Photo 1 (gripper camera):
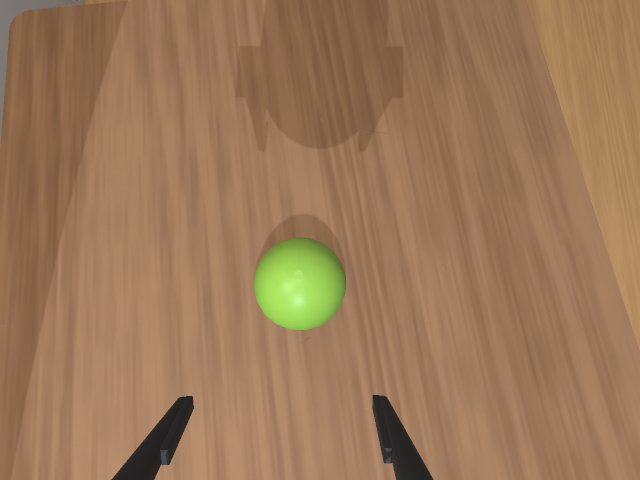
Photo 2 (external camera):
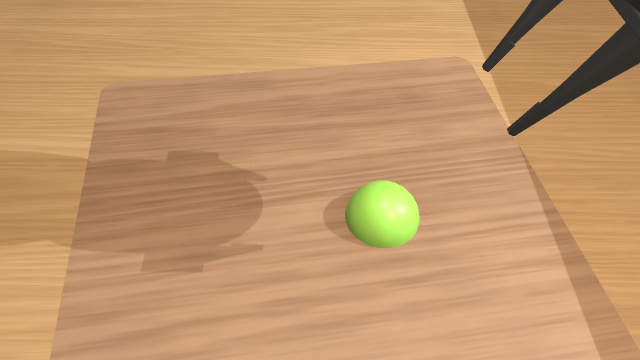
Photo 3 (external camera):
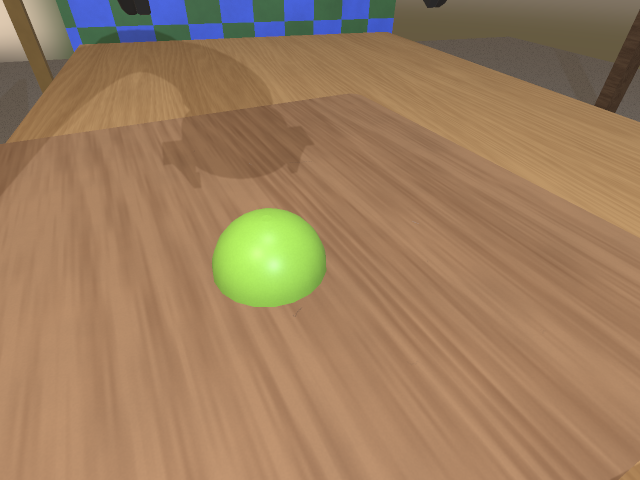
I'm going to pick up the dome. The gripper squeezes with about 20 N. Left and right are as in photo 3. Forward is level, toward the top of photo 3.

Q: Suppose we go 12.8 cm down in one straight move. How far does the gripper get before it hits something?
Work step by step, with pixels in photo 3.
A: Path of the gripper's tip: [301, 4] to [304, 370]
Height above the table: 11.8 cm to -1.0 cm
After 11.7 cm, a finger hits the table at [371, 339].
Answer: About 11.7 cm
